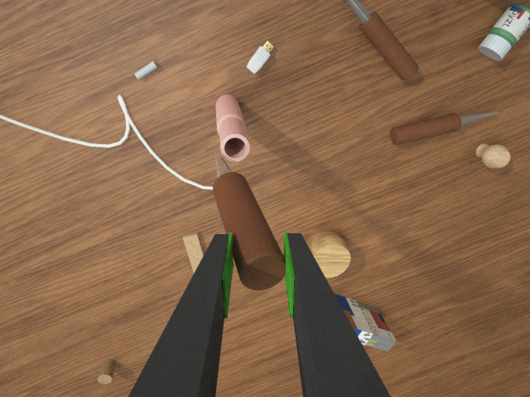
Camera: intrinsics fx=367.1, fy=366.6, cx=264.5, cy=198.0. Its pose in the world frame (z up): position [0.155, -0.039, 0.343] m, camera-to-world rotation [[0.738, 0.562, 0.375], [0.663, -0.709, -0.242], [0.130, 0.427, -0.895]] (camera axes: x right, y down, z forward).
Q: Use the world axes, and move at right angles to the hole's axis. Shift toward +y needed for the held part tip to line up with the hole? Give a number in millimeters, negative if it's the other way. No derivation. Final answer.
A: 8.9
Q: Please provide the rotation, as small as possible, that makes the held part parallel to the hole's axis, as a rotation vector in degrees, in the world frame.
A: [1, -10, 0]
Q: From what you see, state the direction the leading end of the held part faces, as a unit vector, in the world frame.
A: [-0.17, -0.02, -0.98]
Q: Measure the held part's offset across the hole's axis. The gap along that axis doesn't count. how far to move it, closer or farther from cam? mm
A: closer, 1.2 mm
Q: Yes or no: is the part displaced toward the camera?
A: No
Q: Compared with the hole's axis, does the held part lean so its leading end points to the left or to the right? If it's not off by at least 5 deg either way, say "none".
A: left
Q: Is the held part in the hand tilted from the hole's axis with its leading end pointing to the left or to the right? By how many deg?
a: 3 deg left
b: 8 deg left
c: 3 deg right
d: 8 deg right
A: b
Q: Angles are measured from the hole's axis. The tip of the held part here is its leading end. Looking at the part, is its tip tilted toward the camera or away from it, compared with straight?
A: toward
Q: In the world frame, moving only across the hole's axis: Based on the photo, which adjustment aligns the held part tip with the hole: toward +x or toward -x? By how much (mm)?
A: +x, 7.1 mm
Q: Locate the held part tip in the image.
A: (216, 153)
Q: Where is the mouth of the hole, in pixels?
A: (235, 148)
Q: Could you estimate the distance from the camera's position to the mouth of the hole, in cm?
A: 22.7 cm
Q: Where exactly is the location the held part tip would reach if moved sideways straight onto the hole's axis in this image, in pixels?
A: (235, 149)
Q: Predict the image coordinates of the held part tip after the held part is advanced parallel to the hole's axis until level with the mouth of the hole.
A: (216, 151)
